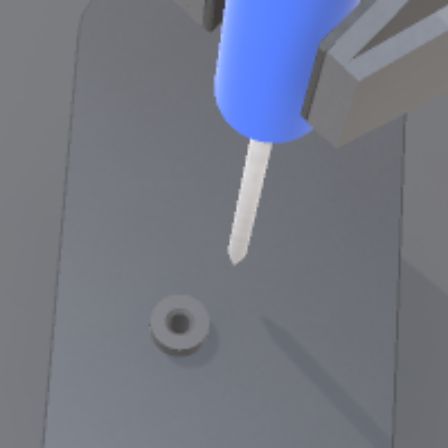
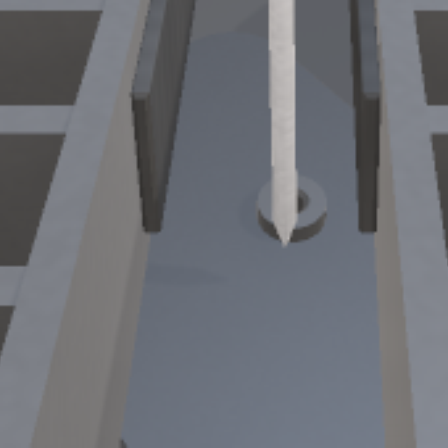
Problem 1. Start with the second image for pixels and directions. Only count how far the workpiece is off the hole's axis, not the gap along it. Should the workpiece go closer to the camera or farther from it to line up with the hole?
Farther

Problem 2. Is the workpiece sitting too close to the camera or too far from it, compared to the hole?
Too close

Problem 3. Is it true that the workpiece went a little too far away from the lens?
No

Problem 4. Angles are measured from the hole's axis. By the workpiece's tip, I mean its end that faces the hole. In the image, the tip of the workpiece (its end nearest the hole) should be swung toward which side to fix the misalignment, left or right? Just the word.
left

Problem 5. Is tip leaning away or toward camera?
toward

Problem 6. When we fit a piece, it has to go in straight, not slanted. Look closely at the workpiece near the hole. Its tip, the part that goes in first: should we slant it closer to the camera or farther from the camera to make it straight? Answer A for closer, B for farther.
B

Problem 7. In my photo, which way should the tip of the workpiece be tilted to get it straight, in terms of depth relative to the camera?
Away from the camera
